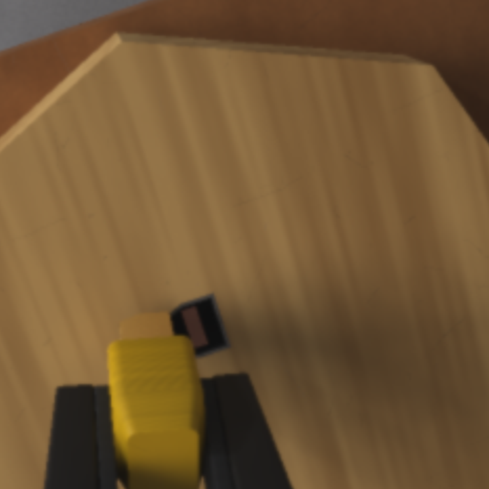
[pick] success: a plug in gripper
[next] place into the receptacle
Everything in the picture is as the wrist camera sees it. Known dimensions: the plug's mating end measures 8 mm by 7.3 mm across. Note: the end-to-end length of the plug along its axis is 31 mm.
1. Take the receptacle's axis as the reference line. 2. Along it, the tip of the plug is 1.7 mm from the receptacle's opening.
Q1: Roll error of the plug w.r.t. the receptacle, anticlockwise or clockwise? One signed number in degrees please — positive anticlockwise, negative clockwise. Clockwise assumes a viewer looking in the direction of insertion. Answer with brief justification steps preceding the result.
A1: Across its tip, its midline runs from (120, 337) to (169, 333)
Matched to the receptacle, that would run from (121, 342) to (168, 328)
So it's rolled about 16° clockwise
Answer: -16
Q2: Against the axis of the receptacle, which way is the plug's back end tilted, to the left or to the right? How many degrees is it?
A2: left, 2 degrees
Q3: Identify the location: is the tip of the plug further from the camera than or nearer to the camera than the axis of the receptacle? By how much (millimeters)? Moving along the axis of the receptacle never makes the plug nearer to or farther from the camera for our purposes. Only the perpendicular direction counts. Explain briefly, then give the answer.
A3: Tip at (144, 335), receptacle at (195, 329)
Gap along the axis ≈ 1.7 mm
Pushed straight in, it lands at (143, 331)
Its miss has a component of 11.5 px nearer to the camera
Scale that way ≈ 6.17 px/mm
Offset = 11.5 / 6.17 = 1.9 mm
Answer: nearer, 1.9 mm
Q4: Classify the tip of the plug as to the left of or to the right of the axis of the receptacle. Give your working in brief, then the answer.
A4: Tip at (144, 335), receptacle at (195, 329)
Gap along the axis ≈ 1.7 mm
Pushed straight in, it lands at (143, 331)
Its miss has a component of 50.2 px to the left
Scale that way ≈ 6.64 px/mm
Offset = 50.2 / 6.64 = 7.6 mm
Answer: left
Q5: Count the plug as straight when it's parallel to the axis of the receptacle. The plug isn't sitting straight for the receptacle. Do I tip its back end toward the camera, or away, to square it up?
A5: Toward
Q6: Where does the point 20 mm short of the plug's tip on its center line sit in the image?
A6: (156, 414)
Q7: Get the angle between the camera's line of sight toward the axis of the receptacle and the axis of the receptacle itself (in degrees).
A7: 22 degrees
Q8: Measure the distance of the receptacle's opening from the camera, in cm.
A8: 15.6 cm
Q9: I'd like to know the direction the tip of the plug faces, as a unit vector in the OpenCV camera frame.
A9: [-0.11, -0.54, 0.83]
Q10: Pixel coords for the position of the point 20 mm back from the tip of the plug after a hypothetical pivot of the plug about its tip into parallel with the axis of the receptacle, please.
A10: (156, 390)
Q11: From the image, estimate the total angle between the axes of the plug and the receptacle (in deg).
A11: 10 degrees
